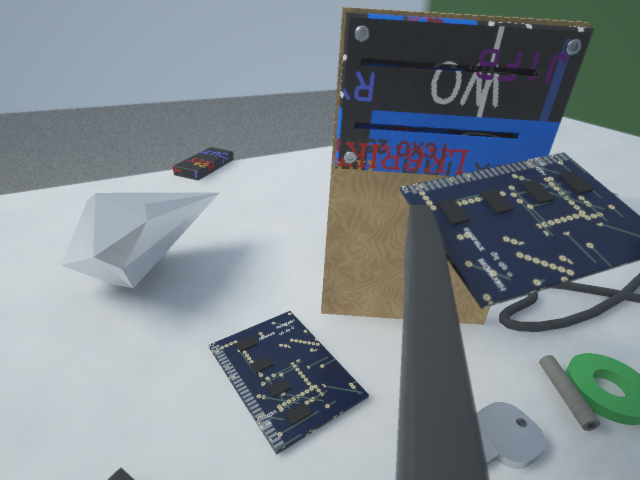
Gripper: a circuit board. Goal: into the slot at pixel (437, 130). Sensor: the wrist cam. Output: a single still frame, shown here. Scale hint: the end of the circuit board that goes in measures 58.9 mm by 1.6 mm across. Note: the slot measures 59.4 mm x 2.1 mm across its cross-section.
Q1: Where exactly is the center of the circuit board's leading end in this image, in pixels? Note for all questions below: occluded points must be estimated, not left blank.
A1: (485, 170)

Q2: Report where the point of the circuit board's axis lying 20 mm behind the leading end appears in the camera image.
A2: (526, 213)

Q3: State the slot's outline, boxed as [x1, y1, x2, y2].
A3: [356, 122, 518, 139]

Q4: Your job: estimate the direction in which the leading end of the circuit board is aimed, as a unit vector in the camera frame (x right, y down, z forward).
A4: [-0.32, -0.71, 0.62]

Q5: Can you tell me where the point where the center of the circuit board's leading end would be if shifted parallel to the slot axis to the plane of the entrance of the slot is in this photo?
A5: (462, 142)

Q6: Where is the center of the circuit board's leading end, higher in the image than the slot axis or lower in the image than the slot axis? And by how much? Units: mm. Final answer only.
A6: 4.2 mm lower

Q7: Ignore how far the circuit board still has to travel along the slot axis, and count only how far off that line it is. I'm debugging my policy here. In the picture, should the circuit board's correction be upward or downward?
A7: Upward

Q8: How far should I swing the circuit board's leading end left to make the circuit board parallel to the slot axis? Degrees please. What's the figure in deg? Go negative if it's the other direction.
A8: -21

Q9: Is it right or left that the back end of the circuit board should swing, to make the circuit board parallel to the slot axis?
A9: left

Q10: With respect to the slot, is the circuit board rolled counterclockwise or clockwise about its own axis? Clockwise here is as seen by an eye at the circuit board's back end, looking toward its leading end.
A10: counterclockwise

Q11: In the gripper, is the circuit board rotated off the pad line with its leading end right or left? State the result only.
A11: left

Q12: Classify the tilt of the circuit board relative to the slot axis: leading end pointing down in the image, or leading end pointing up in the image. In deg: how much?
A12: 17° up

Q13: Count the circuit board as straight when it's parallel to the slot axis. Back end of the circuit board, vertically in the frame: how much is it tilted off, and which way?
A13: 17°, down
